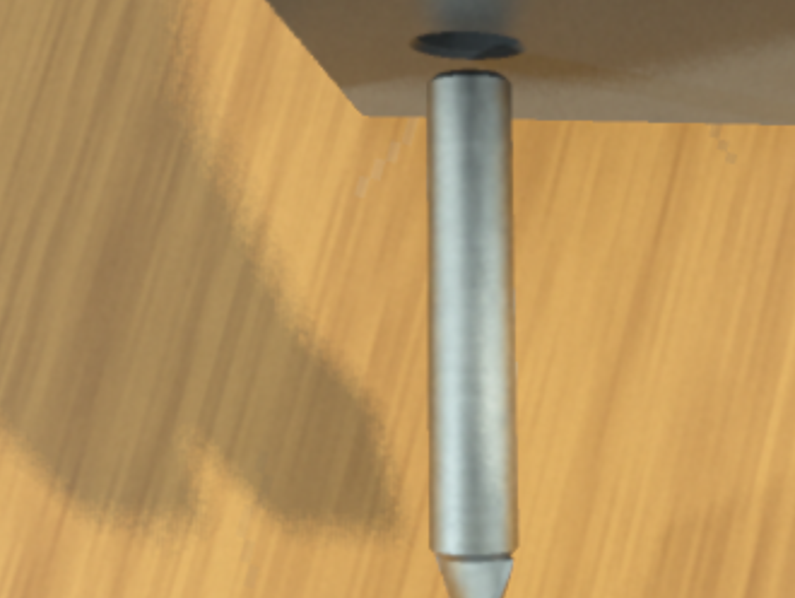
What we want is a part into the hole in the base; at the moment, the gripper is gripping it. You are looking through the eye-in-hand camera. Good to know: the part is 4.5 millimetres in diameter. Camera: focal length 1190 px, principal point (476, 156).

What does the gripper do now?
Tilt the part's back end 2.5° left, pivoting on its leading end. Move the part 2 mm toward the camera. Then push it straight in.
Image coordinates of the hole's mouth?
(467, 46)
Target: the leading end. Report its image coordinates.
(468, 76)
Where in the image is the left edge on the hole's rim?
(416, 44)
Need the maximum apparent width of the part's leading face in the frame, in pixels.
67
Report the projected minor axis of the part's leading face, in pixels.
15
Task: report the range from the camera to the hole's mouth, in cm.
6.2 cm
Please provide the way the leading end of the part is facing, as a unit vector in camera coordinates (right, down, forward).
[-0.01, -0.99, 0.15]
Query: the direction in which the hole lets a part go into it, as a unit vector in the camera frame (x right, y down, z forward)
[0.03, -0.99, 0.15]
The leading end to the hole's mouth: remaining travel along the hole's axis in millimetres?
1 mm
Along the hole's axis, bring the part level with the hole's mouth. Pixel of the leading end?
(469, 53)
